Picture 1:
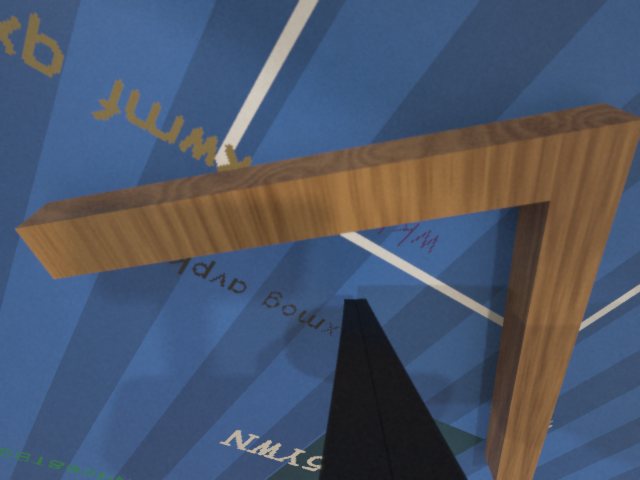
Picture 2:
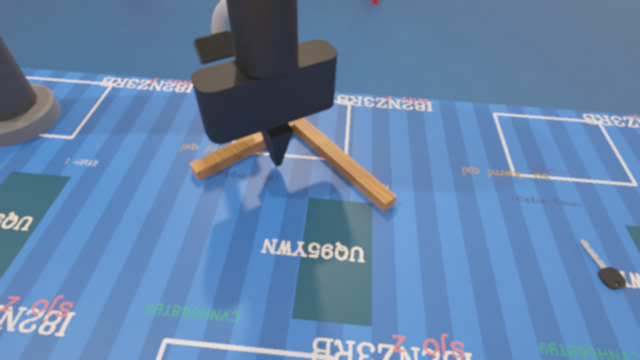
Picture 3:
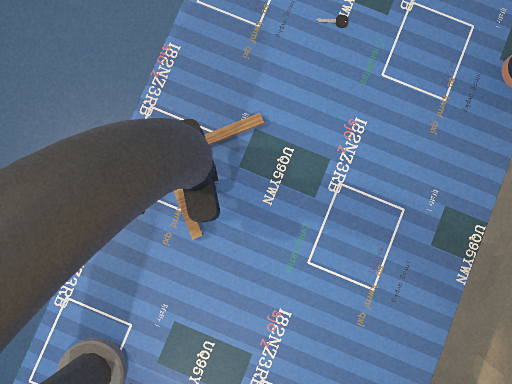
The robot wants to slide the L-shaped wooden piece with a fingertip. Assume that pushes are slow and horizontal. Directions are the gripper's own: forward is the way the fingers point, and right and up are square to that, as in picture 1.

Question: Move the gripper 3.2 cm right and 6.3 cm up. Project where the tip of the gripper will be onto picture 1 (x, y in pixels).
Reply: (539, 75)

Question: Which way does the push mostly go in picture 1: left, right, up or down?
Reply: up

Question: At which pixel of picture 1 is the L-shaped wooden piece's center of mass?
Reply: (443, 301)

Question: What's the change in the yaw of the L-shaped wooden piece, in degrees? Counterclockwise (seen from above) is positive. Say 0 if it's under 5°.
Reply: -15

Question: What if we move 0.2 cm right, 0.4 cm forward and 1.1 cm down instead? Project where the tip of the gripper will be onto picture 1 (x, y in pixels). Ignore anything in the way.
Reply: (358, 331)
